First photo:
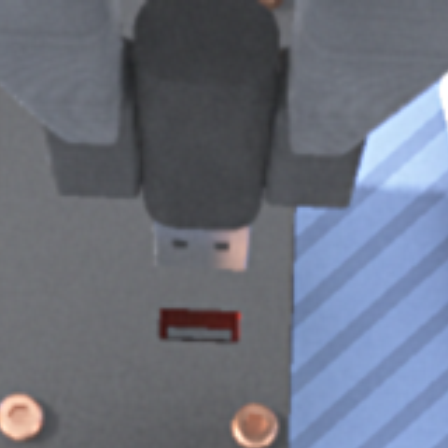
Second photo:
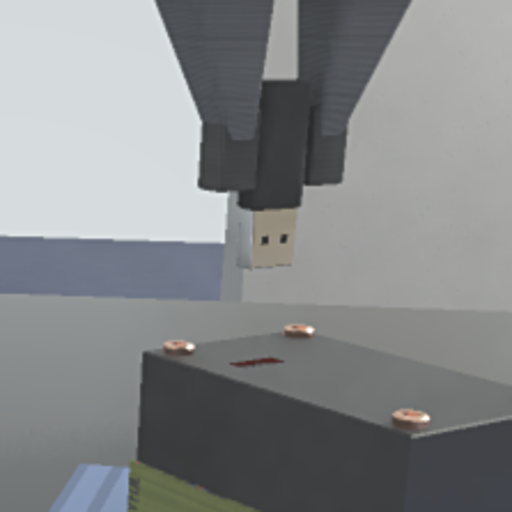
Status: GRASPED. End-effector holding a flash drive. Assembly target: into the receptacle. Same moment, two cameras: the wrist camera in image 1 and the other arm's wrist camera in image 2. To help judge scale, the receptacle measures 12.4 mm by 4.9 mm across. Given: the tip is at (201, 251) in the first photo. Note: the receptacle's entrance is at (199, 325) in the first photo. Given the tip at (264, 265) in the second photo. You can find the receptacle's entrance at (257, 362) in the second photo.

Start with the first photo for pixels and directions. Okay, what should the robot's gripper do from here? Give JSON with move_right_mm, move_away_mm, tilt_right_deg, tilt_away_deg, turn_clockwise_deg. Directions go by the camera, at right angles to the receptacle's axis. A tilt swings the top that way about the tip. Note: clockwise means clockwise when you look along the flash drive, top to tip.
{"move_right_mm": 0.0, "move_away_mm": 0.1, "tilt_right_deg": 0, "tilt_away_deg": 0, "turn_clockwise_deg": 0}
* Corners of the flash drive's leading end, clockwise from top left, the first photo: (156, 232), (247, 236), (246, 271), (155, 266)
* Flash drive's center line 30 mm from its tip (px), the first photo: (205, 90)
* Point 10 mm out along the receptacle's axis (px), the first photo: (200, 291)
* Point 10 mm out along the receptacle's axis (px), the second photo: (260, 316)
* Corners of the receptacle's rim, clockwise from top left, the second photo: (227, 363), (270, 357), (286, 361), (243, 368)
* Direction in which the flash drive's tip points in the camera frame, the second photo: [-0.02, 0.94, 0.33]
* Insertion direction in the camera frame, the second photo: [-0.02, 0.94, 0.33]
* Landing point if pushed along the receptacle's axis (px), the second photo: (257, 362)
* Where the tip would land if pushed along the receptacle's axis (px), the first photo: (199, 325)
